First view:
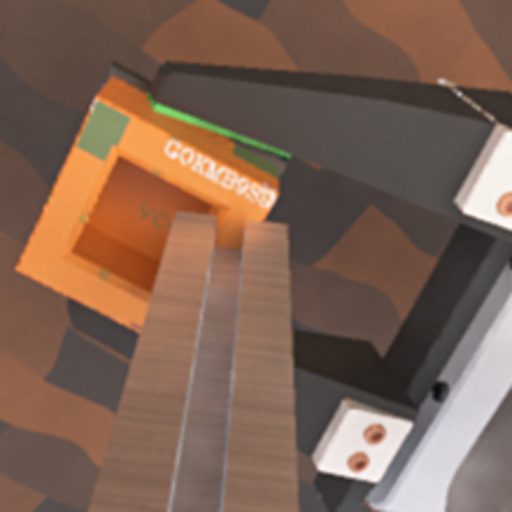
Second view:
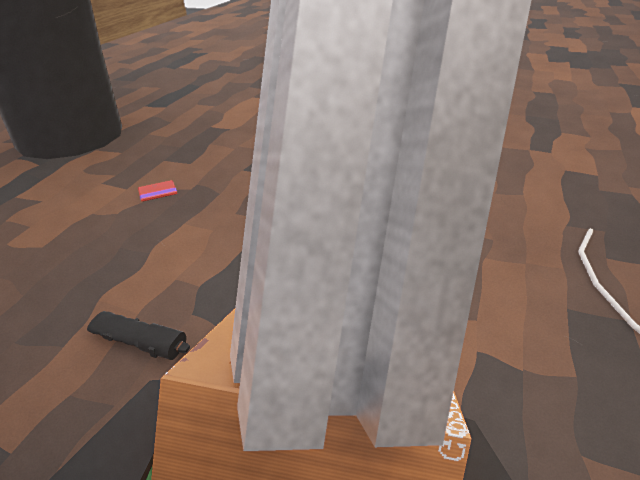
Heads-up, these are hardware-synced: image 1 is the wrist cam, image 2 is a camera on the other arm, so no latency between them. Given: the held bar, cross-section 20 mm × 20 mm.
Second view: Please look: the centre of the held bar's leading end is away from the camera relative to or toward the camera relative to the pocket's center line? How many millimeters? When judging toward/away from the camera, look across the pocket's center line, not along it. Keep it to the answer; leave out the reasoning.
Toward, 16.3 mm

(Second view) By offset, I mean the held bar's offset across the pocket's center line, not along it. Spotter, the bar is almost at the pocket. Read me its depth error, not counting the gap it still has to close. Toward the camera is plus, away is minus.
+16.3 mm

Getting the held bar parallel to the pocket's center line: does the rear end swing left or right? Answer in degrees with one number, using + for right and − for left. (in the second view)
0

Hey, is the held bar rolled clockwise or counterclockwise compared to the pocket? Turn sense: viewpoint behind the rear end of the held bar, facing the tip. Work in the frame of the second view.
Counterclockwise

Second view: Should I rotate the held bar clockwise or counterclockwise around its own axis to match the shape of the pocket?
Clockwise

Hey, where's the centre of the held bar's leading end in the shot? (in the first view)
(225, 271)

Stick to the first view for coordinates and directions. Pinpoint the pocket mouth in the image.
(143, 233)

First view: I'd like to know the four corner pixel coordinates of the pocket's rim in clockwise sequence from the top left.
(117, 156), (220, 211), (168, 305), (69, 254)

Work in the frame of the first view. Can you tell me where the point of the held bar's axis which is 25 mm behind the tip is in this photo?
(218, 321)

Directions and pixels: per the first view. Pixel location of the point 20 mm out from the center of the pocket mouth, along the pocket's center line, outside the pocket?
(130, 269)

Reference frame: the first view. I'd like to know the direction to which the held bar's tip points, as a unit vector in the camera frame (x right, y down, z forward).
[0.05, -0.45, 0.89]

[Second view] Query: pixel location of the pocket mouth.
(327, 346)

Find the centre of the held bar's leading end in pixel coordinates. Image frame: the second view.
(322, 394)

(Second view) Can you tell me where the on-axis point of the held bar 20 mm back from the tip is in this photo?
(348, 224)

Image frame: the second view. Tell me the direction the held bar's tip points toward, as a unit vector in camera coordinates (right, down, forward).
[-0.14, 0.98, 0.15]

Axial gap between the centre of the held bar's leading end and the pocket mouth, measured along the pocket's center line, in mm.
0.6 mm

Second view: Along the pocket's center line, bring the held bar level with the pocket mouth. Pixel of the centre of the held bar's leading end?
(321, 399)

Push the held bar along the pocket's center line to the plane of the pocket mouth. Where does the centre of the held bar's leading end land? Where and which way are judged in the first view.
(225, 269)
